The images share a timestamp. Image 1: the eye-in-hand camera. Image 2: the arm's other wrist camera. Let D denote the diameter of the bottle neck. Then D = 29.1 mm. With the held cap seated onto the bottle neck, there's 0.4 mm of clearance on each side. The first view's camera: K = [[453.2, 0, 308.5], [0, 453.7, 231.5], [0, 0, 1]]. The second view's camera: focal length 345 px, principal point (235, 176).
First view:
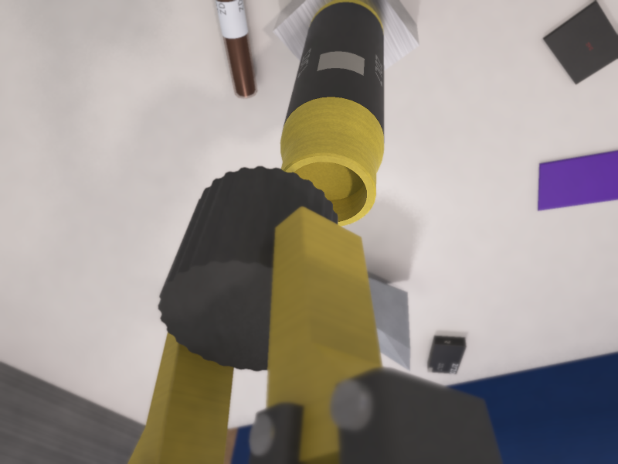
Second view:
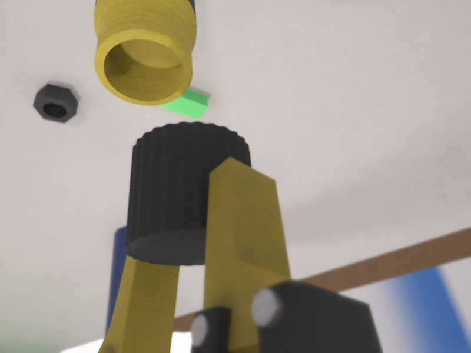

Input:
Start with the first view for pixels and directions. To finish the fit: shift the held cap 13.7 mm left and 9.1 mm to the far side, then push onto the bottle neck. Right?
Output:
Not yet. That move goes the wrong way. Swing the held cap's rear end 6° to the far side, pivoting on its leading end. Move the held cap 13.7 mm right and 9.1 mm to the far side. Then push it straight on.
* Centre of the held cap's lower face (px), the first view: (267, 226)
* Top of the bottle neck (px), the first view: (326, 194)
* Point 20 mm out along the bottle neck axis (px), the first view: (319, 245)
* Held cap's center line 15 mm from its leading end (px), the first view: (257, 272)
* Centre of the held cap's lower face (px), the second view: (192, 155)
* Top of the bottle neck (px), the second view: (145, 73)
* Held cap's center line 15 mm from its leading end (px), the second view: (193, 202)
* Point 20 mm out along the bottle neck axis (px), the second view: (142, 122)
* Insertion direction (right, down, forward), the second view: [-0.11, -0.84, 0.54]
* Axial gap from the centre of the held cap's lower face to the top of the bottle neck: 24.8 mm
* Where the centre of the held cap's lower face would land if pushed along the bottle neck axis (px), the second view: (189, 96)
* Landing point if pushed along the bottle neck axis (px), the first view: (282, 161)

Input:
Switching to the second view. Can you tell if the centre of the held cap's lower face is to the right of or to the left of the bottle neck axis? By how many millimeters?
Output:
13.8 mm right
